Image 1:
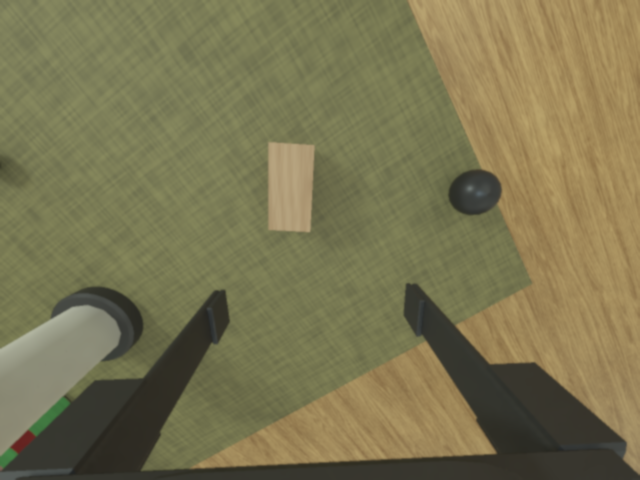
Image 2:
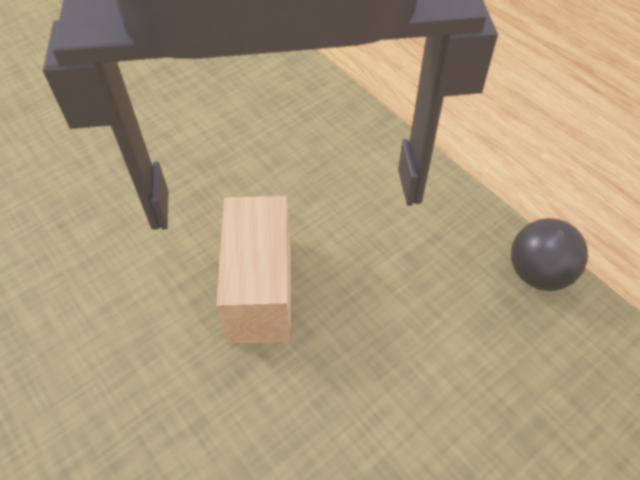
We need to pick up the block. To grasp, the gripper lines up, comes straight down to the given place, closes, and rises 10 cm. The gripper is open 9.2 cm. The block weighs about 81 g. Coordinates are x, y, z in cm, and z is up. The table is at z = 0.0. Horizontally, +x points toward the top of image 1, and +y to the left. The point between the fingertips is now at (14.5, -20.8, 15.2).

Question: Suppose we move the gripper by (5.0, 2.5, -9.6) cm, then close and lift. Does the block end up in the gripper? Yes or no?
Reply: No

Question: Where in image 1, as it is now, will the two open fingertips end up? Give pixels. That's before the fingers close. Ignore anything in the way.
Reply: (230, 192) and (340, 189)

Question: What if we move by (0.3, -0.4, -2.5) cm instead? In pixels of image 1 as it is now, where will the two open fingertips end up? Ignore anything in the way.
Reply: (247, 278) and (396, 273)

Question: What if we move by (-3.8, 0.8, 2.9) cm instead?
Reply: (196, 416) and (400, 407)

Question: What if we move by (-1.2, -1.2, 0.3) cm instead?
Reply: (252, 329) and (427, 322)
